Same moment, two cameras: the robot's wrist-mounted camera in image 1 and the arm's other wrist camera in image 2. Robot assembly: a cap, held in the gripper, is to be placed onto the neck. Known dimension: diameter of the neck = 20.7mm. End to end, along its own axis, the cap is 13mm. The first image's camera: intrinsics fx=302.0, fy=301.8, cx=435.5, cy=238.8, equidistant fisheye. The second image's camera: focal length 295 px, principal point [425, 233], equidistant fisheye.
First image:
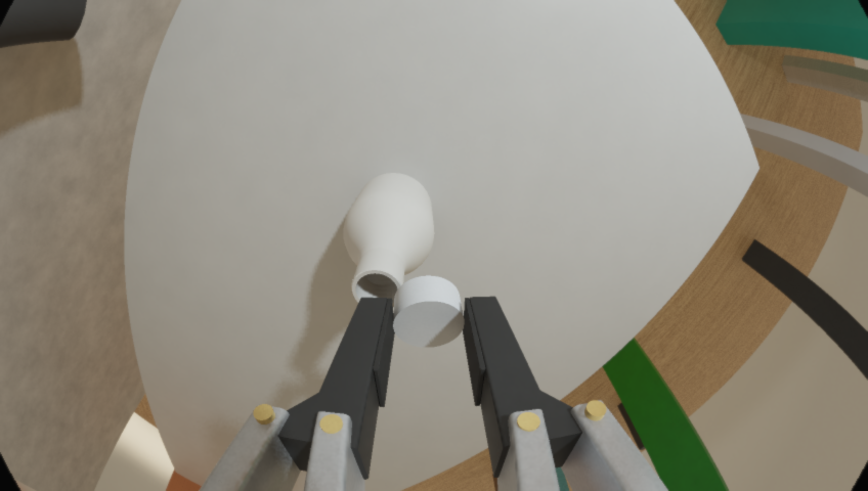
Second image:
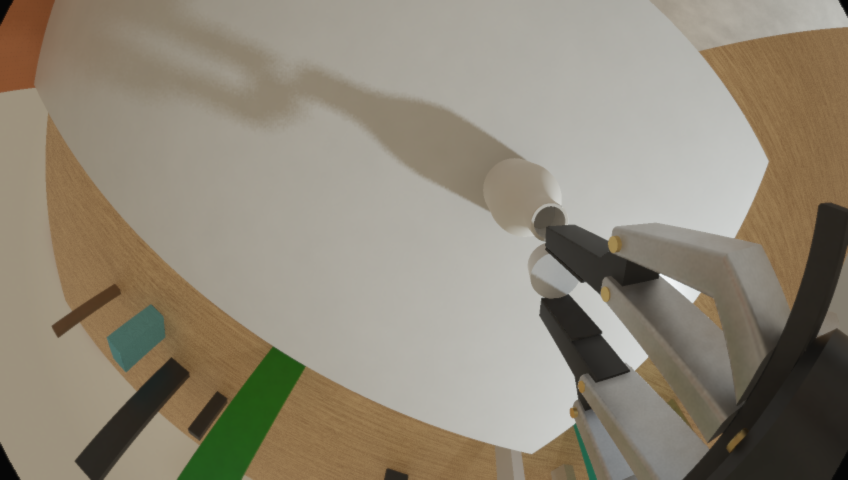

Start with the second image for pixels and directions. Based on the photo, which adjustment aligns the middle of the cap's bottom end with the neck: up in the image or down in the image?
up
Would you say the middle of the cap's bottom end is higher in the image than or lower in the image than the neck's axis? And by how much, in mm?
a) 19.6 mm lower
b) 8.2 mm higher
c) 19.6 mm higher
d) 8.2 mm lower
a
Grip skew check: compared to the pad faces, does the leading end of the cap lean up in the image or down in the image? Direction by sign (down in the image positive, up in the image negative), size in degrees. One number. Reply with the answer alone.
-3
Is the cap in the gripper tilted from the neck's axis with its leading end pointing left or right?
right
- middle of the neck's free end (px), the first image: [376, 291]
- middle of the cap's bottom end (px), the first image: [427, 300]
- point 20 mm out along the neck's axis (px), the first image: [370, 325]
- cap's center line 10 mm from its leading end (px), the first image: [428, 320]
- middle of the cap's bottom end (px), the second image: [551, 264]
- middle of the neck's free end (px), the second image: [549, 222]
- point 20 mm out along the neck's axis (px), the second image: [563, 235]
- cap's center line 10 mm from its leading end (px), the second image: [554, 273]
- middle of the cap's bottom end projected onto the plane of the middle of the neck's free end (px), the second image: [547, 259]
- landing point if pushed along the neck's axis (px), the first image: [426, 290]
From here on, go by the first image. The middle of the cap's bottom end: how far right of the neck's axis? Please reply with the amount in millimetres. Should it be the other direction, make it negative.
19.5
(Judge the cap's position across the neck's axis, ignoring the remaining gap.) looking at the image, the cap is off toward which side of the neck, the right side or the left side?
the right side
